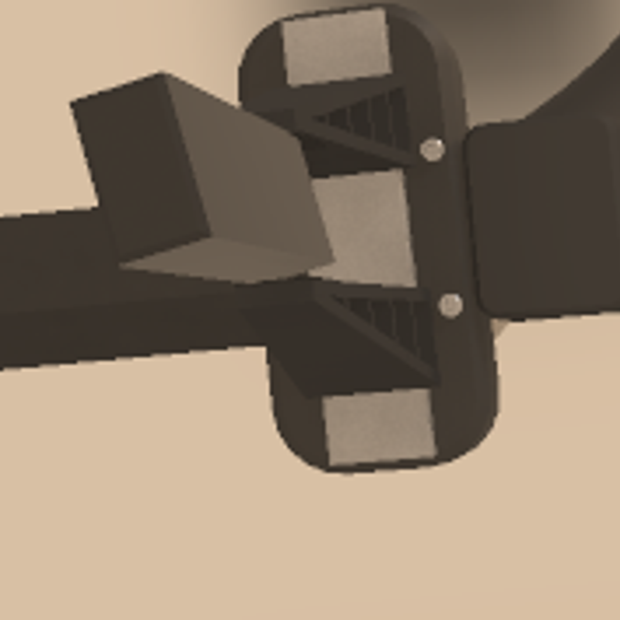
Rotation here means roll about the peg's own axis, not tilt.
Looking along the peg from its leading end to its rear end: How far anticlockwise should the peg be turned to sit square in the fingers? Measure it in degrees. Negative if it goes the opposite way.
-11
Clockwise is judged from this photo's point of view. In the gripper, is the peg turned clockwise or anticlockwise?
anticlockwise
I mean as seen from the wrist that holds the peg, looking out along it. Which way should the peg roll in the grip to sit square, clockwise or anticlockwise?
anticlockwise
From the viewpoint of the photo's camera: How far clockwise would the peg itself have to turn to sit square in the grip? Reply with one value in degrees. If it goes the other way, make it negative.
11
